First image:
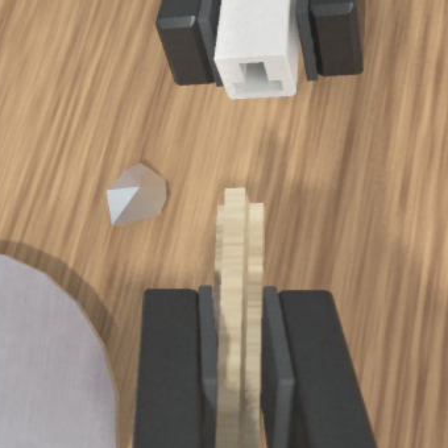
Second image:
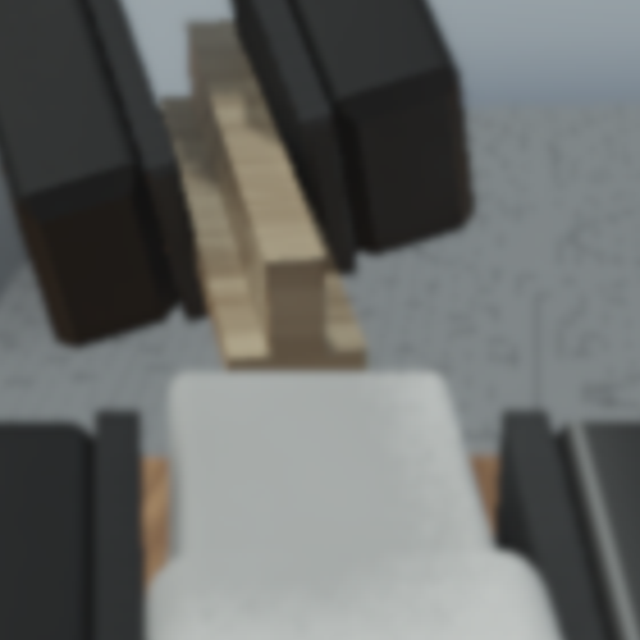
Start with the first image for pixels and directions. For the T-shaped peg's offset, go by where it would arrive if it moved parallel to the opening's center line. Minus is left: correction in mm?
1.0 mm
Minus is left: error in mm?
-1.0 mm
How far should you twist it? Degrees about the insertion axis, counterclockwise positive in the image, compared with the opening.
+3
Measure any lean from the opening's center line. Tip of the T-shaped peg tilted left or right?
Left
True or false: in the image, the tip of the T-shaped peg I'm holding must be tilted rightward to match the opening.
True
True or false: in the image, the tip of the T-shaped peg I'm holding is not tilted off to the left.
False
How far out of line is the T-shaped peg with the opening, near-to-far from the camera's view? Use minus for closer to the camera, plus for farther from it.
+1.4 mm
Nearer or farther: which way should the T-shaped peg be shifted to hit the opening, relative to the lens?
Nearer
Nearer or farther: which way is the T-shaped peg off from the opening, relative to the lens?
Farther
